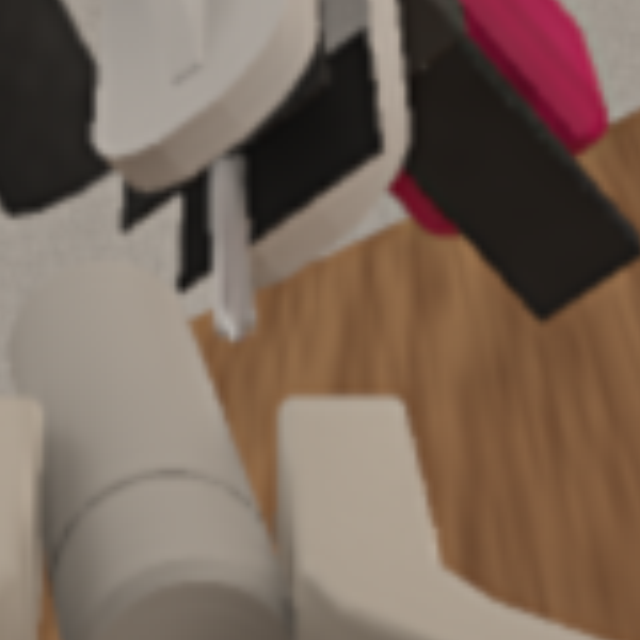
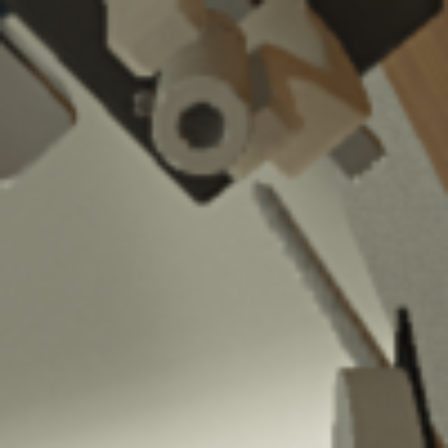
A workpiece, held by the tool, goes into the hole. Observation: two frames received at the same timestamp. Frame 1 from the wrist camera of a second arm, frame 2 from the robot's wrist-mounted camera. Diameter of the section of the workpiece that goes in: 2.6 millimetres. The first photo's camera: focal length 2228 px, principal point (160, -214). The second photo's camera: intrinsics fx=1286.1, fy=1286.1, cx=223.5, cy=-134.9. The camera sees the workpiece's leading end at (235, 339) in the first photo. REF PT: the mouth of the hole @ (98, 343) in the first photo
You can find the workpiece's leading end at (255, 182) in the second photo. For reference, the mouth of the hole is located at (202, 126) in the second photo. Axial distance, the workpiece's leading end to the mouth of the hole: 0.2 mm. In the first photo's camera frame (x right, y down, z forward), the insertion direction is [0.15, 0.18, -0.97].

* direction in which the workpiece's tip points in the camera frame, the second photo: [-0.21, -0.13, 0.97]
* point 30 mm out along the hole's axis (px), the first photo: (50, 169)
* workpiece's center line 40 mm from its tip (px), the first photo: (227, 192)

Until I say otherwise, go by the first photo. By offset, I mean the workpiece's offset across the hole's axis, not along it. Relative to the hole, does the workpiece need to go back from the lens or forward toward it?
Forward toward the lens, 3.0 mm.
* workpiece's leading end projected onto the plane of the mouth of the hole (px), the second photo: (255, 182)

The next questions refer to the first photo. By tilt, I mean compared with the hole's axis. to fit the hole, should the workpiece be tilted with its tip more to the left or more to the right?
right

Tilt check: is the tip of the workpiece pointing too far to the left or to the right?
left
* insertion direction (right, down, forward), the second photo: [0.00, -0.10, 0.99]
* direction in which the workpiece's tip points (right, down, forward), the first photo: [-0.02, 0.04, -1.00]
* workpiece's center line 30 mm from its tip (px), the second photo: (338, 311)

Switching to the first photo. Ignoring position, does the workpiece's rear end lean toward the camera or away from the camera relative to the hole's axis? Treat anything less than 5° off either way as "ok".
away
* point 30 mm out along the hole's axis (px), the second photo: (196, 234)
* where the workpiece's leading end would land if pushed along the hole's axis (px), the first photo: (236, 340)
